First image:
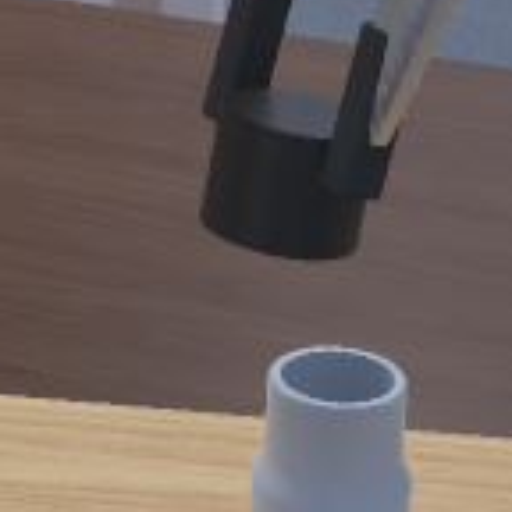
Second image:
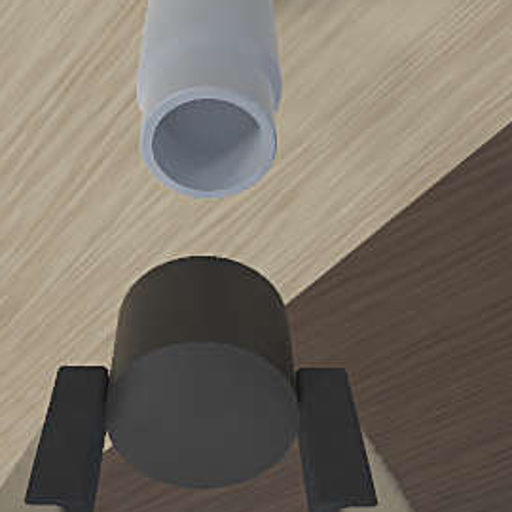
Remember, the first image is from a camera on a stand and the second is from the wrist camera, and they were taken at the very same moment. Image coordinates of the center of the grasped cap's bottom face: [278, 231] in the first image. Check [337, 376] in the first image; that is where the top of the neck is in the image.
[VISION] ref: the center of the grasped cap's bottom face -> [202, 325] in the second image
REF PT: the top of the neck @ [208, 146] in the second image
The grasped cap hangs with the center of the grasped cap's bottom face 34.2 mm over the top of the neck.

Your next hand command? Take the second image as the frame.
Swing the grasped cap's rear end 9° away from the camera, pivoting on its leading end. Shift the grasped cap 16.8 mm towards the camera. Then guide it straight on.
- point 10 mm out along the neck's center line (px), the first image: [340, 330]
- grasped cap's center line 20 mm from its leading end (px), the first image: [296, 134]
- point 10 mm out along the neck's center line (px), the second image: [207, 175]
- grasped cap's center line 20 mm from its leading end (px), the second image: [202, 400]
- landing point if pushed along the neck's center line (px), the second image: [205, 210]
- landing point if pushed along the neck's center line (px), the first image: [268, 393]
